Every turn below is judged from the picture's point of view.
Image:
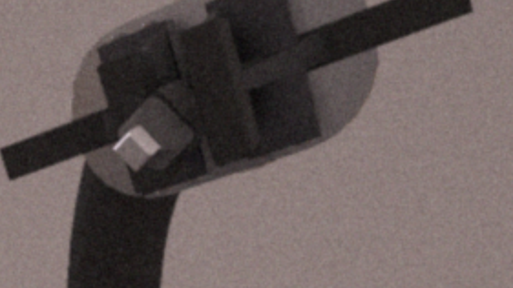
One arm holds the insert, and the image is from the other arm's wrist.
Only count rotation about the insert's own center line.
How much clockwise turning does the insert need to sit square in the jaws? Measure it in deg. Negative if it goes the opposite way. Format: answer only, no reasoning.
27.3
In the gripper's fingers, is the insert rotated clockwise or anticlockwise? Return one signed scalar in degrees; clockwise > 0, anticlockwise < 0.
-27.3
